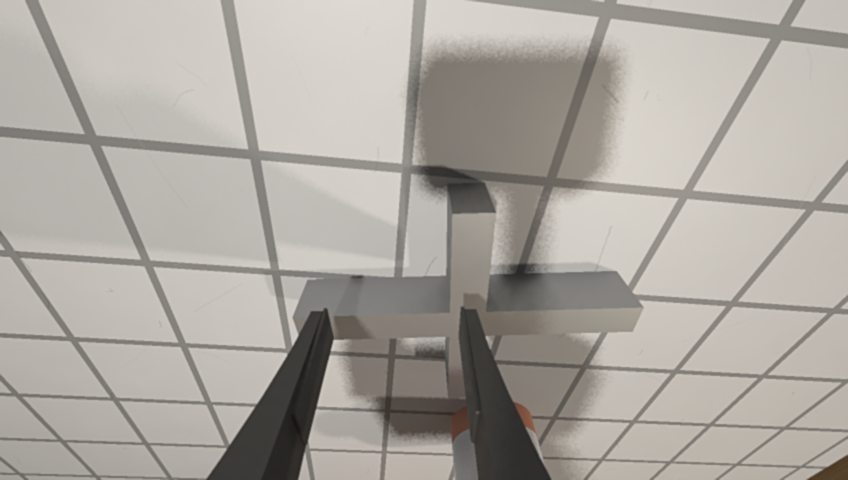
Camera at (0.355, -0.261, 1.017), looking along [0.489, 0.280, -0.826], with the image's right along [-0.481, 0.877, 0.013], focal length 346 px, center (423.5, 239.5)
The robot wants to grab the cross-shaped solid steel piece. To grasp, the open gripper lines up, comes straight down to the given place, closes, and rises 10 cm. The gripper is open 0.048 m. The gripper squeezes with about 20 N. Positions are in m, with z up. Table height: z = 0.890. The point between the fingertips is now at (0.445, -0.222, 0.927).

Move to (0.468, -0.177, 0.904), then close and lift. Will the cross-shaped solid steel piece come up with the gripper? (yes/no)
yes

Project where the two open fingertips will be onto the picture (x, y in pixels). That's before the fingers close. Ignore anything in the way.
(410, 345) and (507, 344)
